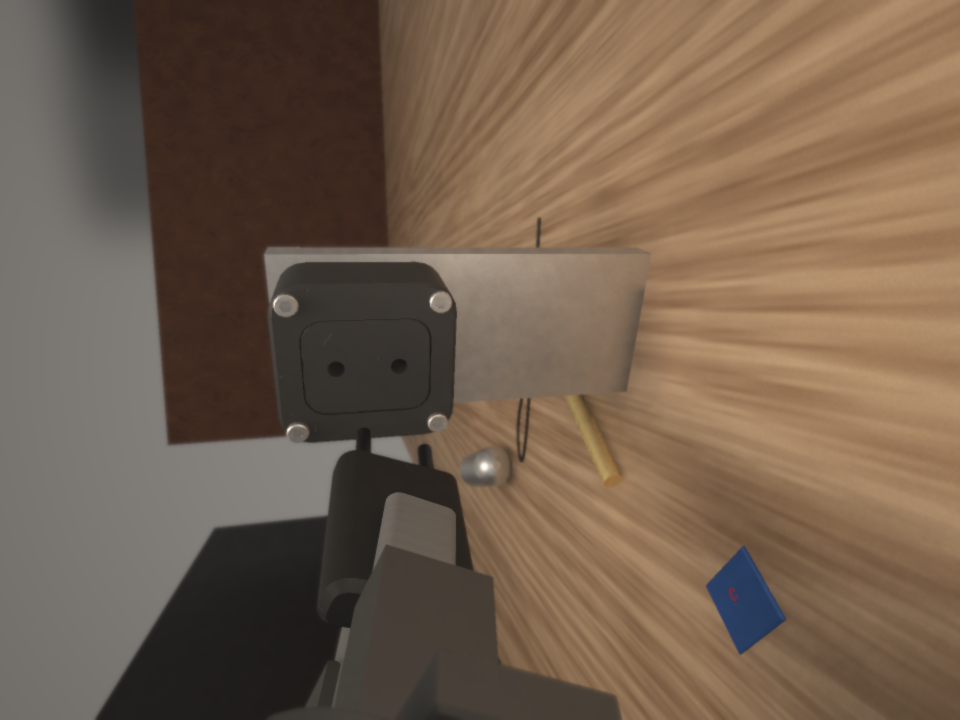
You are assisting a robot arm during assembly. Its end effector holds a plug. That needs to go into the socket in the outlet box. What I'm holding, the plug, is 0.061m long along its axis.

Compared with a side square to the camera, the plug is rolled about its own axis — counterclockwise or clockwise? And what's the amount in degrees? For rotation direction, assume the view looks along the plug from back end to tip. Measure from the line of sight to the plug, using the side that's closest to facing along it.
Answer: clockwise, 22°
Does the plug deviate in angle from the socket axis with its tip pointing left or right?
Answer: right
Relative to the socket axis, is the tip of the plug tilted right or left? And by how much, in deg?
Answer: right, 4°
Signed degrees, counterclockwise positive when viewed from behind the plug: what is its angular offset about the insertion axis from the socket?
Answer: -21
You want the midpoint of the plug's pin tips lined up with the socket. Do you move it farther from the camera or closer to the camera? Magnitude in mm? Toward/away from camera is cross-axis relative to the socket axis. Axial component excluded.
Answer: closer, 19 mm
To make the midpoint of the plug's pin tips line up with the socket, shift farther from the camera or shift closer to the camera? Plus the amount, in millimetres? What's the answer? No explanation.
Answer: closer, 19 mm
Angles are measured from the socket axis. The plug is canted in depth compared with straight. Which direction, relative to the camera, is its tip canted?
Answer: Toward the camera
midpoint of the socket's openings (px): x=368, y=367
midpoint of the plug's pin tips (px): x=394, y=440
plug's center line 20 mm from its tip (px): x=396, y=484
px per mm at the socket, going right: 3.3
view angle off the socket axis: 25°
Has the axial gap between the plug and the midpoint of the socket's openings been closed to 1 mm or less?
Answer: no
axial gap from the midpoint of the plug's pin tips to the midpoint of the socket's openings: 14 mm
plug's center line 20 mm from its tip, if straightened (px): x=401, y=480
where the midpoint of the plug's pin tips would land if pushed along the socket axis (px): x=390, y=417
